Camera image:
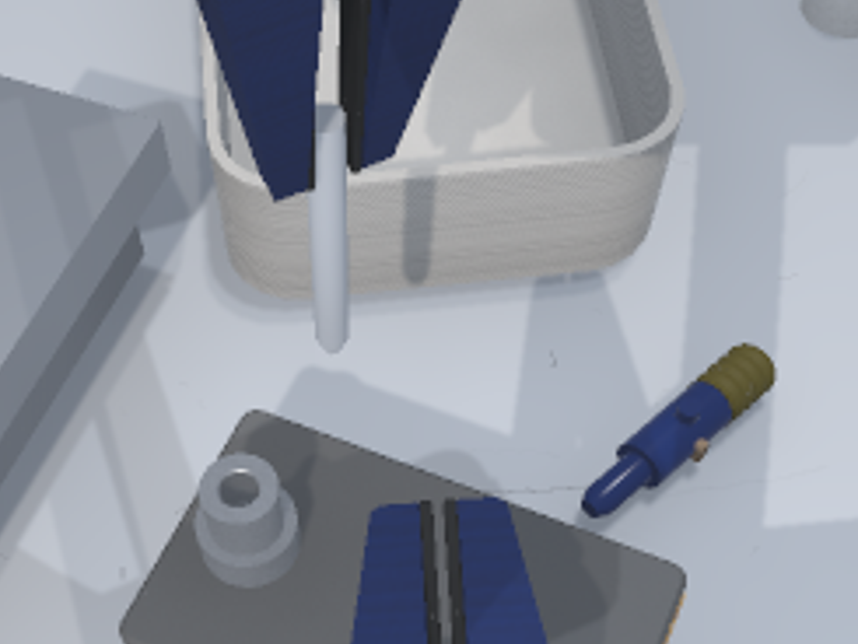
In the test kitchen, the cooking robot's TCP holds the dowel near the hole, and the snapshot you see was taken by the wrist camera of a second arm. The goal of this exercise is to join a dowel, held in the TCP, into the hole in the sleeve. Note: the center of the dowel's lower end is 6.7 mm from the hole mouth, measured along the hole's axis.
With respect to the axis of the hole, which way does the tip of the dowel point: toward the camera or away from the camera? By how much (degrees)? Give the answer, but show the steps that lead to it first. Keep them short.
If it were straight, the dowel would be seen about 38° from end-on
It's seen about 38° from end-on
Its tail end leans 38 - 38 = 0°
So: 0°
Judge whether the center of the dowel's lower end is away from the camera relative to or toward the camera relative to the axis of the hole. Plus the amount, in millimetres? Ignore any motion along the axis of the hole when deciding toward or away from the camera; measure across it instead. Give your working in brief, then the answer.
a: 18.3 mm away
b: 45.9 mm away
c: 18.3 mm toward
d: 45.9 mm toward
Tip at (332, 346), hole at (238, 488)
Gap along the axis ≈ 6.7 mm
Pushed straight in, it lands at (334, 373)
Its miss has a component of 100.5 px away from the camera
Scale that way ≈ 5.49 px/mm
Offset = 100.5 / 5.49 = 18.3 mm
So: a
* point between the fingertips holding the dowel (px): (325, 168)
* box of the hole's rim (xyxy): [218, 470, 258, 505]
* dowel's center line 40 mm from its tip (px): (324, 136)
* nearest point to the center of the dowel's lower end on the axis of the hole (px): (233, 464)
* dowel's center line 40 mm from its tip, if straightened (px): (319, 139)
